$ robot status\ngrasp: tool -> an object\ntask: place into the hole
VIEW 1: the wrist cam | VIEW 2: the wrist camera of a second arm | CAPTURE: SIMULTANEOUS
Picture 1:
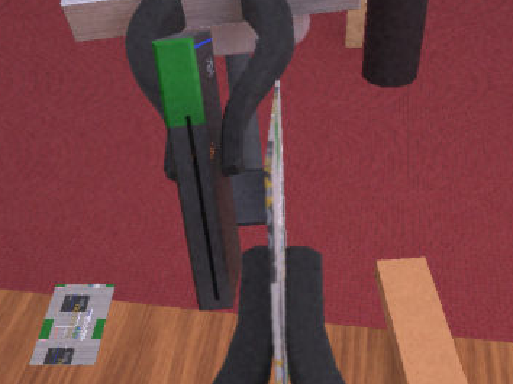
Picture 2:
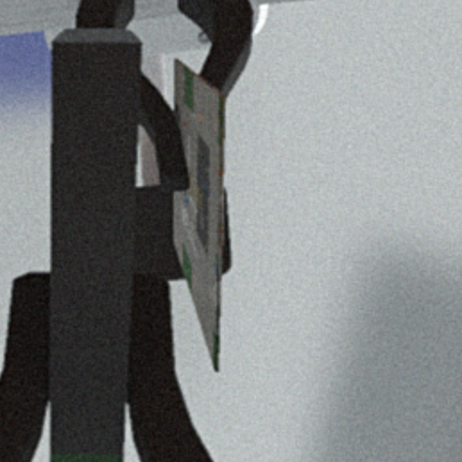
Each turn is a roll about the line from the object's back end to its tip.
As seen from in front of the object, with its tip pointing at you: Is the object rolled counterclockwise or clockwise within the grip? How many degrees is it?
3° clockwise
